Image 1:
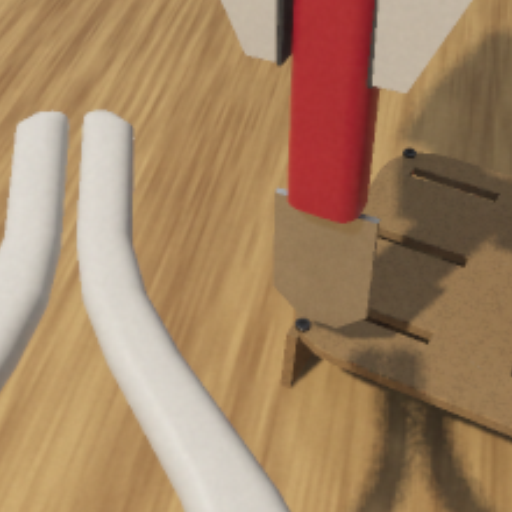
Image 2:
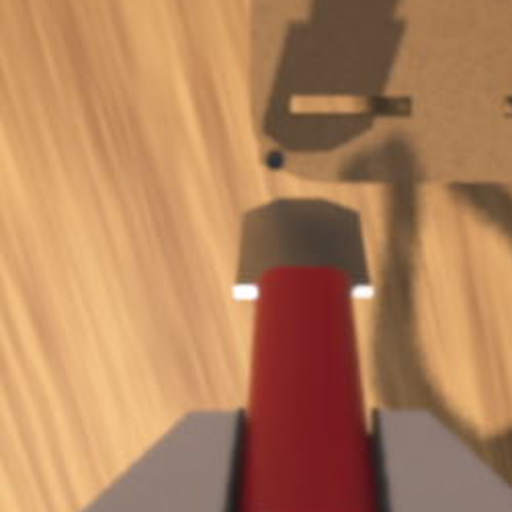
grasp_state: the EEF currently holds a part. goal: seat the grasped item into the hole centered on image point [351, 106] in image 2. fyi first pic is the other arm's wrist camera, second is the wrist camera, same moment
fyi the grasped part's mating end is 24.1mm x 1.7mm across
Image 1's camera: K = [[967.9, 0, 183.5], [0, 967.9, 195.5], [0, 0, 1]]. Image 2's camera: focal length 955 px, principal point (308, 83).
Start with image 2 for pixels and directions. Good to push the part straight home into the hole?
No. Tilt the part's tail end 2° right and 4° to the near side, pivoting on its tip. Shift the part 15.0 mm right and 15.3 mm to the near side. Then guide it straight in.

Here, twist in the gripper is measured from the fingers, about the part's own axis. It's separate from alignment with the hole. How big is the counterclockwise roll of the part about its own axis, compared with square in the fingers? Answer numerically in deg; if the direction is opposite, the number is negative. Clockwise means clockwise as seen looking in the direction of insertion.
0
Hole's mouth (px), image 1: (381, 319)
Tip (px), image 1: (318, 320)
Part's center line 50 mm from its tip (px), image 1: (329, 168)
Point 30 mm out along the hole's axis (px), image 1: (398, 233)
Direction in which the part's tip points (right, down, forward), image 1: [0.05, 0.74, 0.68]
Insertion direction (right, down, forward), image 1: [-0.01, 0.77, 0.63]
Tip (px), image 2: (301, 199)
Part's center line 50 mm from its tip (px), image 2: (304, 325)
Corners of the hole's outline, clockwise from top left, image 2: (291, 96), (412, 96), (411, 116), (291, 116)
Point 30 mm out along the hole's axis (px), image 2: (365, 145)
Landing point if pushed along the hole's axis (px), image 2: (299, 184)
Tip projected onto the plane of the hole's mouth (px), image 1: (314, 348)
